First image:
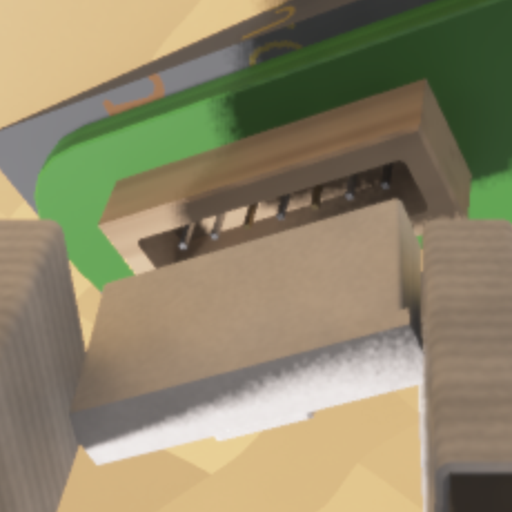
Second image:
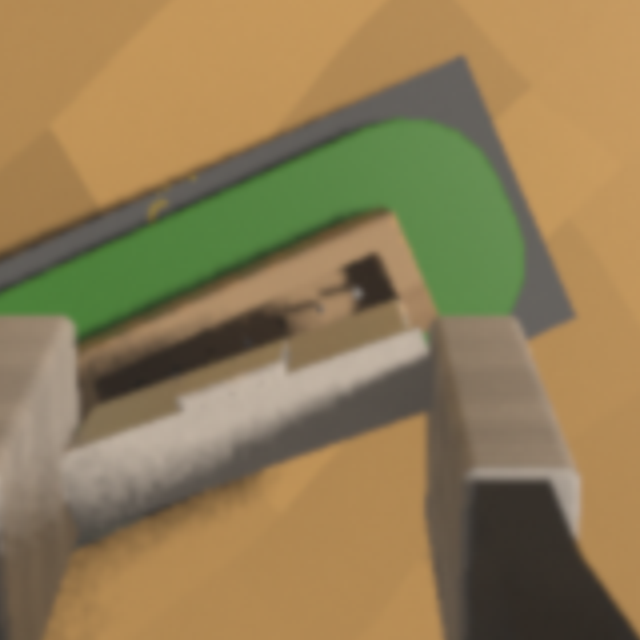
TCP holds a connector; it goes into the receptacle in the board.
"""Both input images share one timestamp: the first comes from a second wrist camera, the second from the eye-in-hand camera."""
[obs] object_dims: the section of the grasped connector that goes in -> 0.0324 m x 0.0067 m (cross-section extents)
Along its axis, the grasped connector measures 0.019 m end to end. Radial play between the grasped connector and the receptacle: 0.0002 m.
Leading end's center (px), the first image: [259, 265]
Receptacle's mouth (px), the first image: [278, 226]
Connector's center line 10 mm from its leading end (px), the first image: [251, 332]
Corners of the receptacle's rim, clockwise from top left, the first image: [134, 240], [403, 158], [430, 210], [168, 285]
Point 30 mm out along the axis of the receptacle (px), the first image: [224, 440]
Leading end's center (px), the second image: [256, 384]
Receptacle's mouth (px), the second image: [249, 345]
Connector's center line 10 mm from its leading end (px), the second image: [252, 408]
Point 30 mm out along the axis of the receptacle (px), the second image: [268, 400]
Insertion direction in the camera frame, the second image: [-0.10, -0.09, 0.99]
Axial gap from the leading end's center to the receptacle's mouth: 9.1 mm
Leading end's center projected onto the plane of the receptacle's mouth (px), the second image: [251, 368]
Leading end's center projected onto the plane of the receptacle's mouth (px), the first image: [274, 208]

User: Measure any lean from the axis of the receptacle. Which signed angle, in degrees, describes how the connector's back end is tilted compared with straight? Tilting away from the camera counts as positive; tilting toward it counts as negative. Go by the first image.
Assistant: -4°

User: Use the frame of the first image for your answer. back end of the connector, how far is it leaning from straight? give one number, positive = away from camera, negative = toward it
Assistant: -4°

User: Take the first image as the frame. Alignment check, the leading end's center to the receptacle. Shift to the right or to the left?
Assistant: Right

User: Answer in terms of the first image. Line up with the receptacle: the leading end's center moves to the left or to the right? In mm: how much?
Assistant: 0.8 mm right

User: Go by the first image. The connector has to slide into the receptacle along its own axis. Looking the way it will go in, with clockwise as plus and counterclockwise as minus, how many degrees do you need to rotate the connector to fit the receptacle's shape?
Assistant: -4°

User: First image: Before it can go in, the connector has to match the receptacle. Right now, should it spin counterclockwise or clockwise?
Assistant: counterclockwise

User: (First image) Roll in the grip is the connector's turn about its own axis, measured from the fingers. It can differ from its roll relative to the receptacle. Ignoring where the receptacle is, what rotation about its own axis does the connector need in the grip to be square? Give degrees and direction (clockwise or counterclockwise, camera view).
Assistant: 20° clockwise

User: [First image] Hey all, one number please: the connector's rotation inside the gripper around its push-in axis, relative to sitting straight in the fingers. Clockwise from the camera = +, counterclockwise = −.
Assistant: -20°

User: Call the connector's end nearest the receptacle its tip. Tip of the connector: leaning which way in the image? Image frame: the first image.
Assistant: Left

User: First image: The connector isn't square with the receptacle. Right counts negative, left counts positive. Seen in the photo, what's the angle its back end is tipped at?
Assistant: -5°

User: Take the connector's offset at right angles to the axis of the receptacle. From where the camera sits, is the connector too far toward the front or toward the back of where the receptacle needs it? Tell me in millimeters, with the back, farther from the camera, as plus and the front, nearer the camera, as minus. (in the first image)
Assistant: -2.3 mm

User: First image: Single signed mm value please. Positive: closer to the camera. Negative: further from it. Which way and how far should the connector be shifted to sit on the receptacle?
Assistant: -2.3
